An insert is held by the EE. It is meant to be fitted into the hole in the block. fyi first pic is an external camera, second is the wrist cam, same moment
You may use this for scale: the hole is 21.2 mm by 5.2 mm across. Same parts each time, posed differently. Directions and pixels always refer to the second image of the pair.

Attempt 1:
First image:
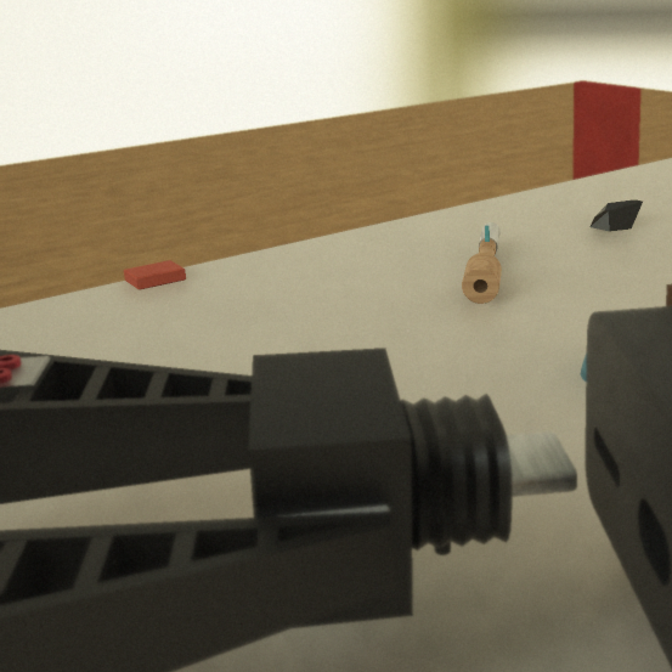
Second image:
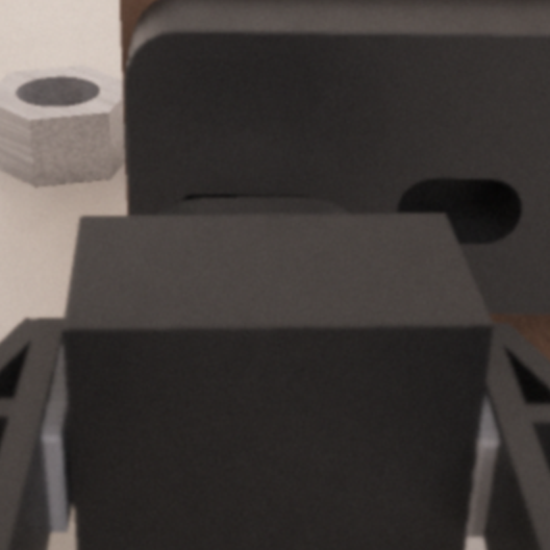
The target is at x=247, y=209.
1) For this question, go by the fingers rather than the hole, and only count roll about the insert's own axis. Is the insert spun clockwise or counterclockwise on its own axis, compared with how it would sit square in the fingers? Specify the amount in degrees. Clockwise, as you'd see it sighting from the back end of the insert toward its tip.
0.0°
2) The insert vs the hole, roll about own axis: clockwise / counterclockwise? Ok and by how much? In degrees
0.0°
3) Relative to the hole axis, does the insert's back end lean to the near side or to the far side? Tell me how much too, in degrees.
2.3° to the near side
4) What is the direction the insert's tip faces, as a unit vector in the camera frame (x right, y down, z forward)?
[-0.04, -0.51, 0.86]

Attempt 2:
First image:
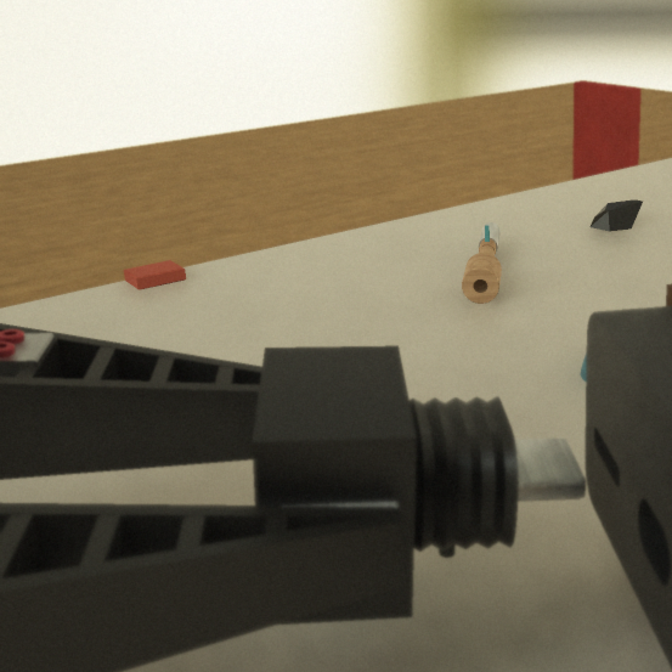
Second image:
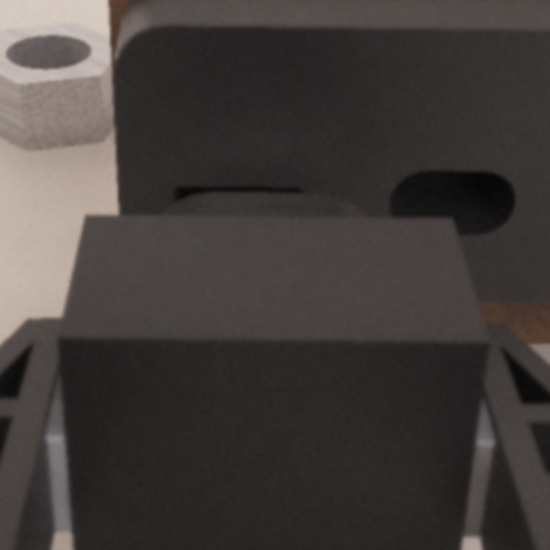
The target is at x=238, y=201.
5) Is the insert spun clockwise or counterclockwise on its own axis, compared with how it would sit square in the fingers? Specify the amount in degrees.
0.0°
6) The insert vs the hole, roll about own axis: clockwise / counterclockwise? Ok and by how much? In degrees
0.0°
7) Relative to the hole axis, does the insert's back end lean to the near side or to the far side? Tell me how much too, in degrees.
3.9° to the near side
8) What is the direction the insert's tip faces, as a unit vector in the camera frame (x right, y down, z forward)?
[0.00, -0.54, 0.84]

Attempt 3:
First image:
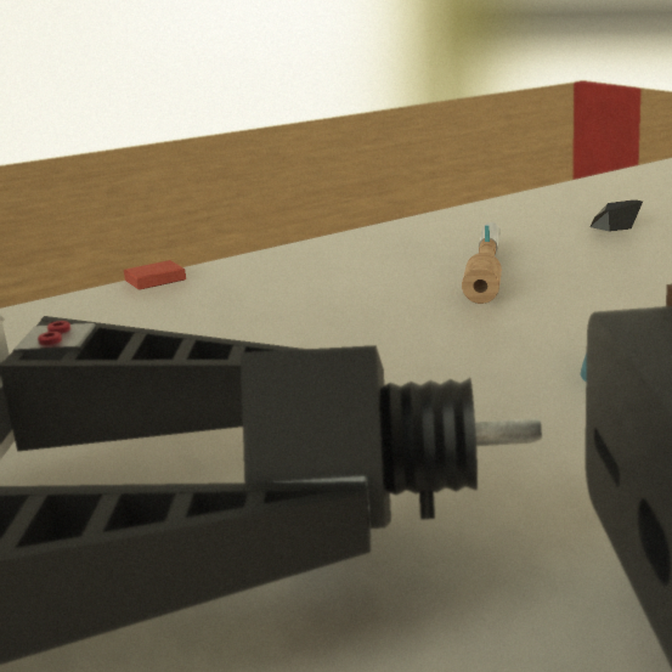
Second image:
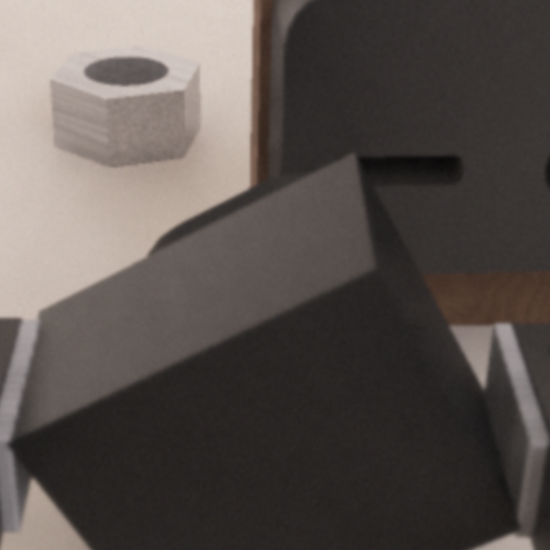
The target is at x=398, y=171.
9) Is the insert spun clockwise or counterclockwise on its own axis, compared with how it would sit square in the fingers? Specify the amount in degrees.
29.7° counterclockwise
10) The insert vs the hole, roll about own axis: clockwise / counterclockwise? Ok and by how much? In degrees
29.7° counterclockwise
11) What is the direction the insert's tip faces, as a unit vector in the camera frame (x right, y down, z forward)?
[0.00, -0.54, 0.84]

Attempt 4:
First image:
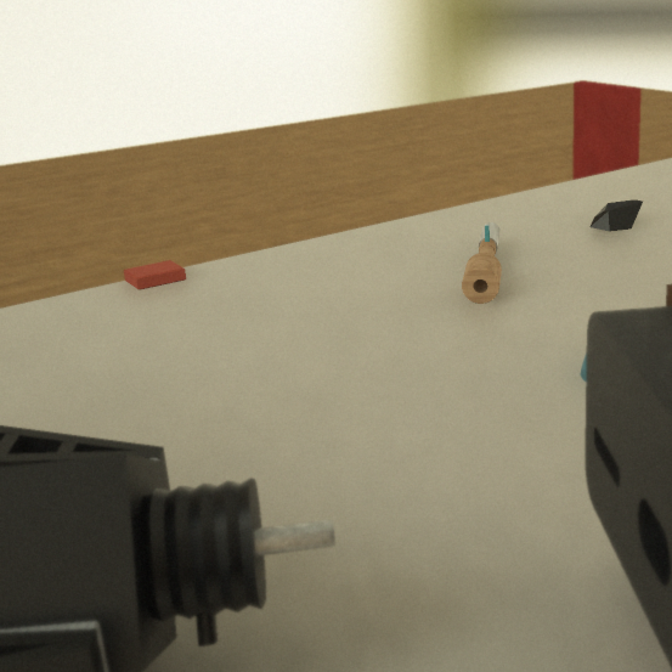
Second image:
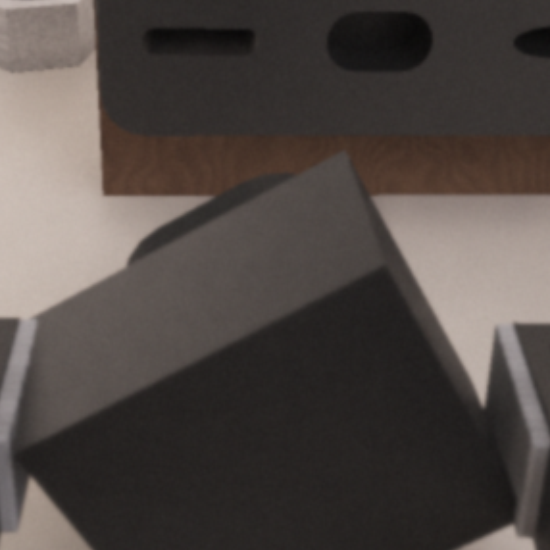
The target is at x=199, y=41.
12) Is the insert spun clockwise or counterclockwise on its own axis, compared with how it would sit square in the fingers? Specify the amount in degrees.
29.5° counterclockwise
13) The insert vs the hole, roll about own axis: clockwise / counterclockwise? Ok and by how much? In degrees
29.5° counterclockwise
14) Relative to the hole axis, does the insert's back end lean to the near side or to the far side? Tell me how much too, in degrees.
0.1° to the far side
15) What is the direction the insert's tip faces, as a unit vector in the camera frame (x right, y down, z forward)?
[-0.07, -0.54, 0.84]

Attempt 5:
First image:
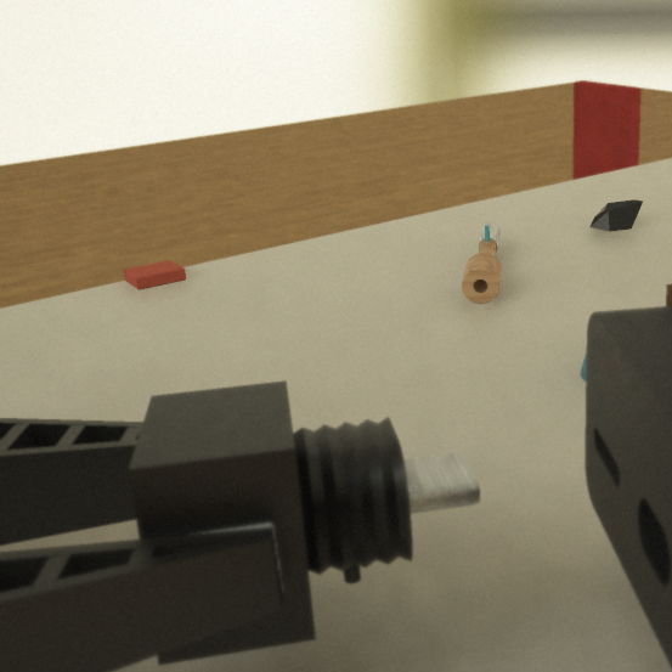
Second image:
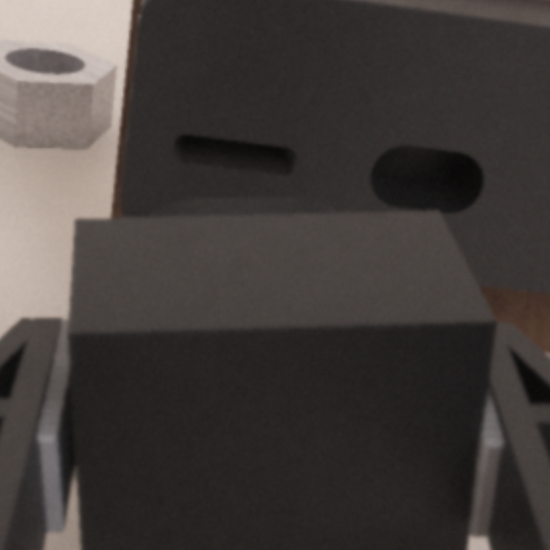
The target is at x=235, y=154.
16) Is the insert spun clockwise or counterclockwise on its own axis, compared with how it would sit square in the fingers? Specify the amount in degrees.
0.0°
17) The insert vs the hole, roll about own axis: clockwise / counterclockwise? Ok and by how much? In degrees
7.3° counterclockwise
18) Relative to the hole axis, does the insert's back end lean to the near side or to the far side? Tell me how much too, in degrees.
0.7° to the far side
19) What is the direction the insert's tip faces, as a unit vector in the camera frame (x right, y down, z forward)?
[-0.08, -0.51, 0.86]

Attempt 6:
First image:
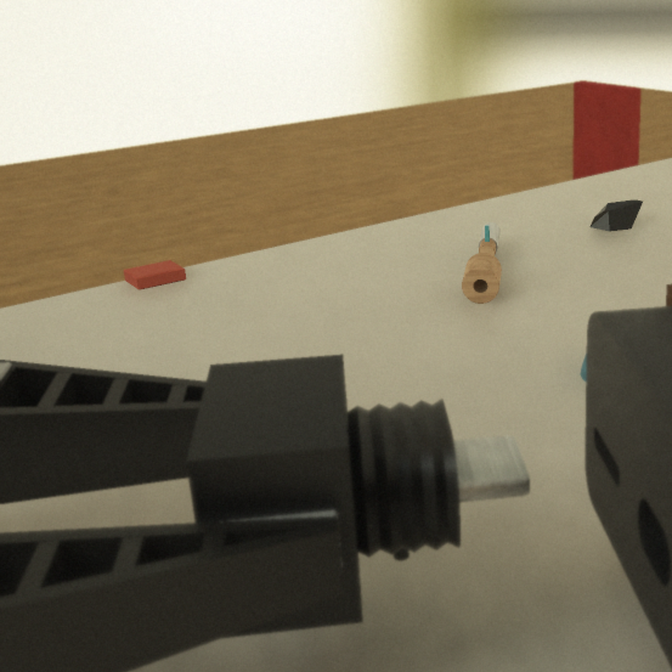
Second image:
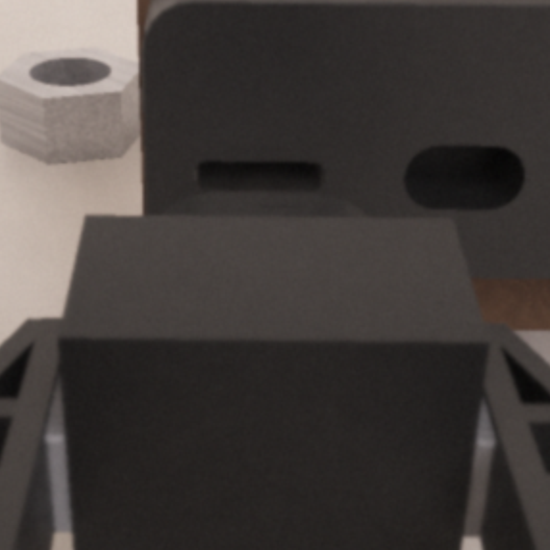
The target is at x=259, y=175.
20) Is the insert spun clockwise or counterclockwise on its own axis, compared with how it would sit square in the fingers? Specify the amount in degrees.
0.0°
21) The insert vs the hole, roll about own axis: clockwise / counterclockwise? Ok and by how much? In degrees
0.0°
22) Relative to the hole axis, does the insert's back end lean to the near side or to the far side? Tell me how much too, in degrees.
0.0°
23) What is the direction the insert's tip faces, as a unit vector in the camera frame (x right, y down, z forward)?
[0.00, -0.54, 0.84]
